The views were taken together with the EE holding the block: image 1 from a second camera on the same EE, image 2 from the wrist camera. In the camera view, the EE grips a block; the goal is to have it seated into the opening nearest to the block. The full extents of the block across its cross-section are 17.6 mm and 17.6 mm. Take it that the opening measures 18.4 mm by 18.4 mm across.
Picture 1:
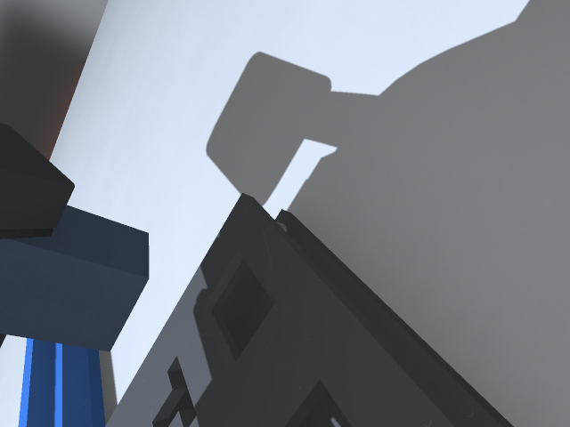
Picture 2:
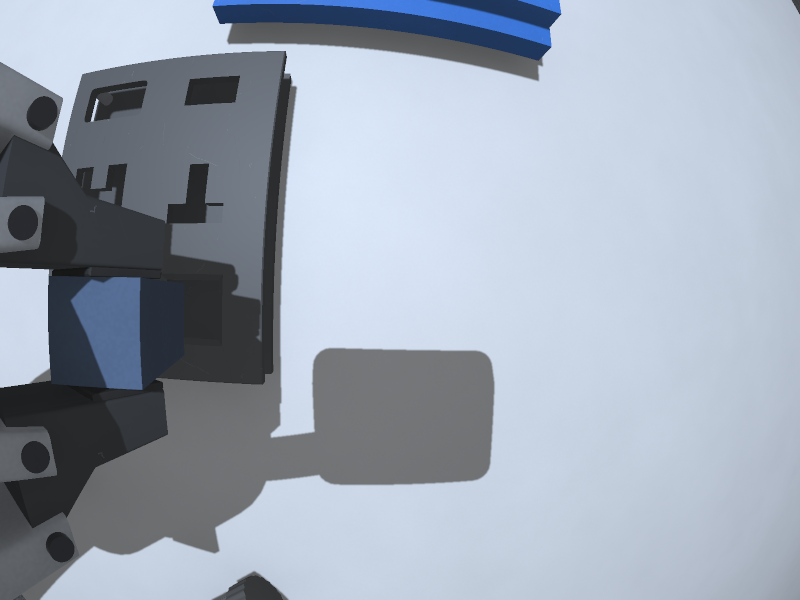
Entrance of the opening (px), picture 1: (234, 307)
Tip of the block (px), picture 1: (131, 287)
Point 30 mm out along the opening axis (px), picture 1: (115, 289)
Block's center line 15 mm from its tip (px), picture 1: (49, 266)
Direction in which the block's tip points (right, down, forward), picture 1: [0.80, 0.36, 0.48]
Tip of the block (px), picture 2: (151, 318)
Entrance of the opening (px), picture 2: (189, 309)
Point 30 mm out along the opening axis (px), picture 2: (146, 315)
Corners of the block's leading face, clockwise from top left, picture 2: (120, 282), (184, 283), (184, 355), (120, 352)
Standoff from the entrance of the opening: 27 mm
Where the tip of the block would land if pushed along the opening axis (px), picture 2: (189, 312)
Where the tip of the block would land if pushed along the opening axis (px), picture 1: (236, 303)

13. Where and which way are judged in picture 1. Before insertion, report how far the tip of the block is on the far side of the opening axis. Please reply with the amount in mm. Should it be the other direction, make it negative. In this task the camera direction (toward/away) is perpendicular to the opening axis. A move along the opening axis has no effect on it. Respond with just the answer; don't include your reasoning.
-1

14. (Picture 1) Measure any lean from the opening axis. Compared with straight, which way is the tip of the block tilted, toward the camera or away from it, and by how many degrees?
Toward the camera, 10°

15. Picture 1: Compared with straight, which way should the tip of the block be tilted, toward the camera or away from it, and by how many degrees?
Away from the camera, 10°

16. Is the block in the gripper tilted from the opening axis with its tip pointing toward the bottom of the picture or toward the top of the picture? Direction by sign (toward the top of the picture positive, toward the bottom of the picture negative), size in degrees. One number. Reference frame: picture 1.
-6

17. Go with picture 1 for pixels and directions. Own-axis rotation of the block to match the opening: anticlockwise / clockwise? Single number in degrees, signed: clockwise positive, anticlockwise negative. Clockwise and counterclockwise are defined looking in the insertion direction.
0
